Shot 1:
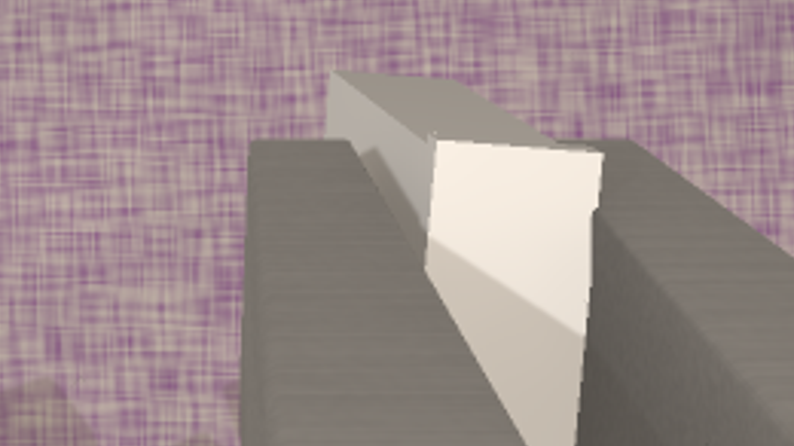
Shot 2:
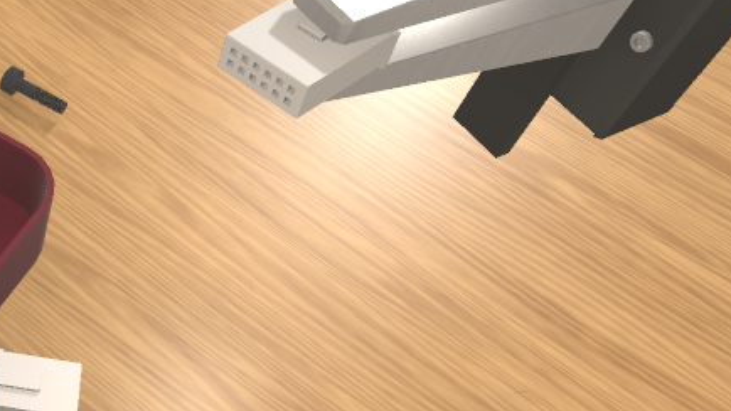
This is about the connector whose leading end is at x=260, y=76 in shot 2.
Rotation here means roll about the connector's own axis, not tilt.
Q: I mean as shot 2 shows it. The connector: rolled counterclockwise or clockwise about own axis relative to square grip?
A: Counterclockwise

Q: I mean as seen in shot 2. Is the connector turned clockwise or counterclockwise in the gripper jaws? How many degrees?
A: Counterclockwise, 4.8°

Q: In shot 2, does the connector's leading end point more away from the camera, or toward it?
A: Toward

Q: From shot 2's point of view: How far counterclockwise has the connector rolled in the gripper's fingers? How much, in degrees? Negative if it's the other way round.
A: 4.8
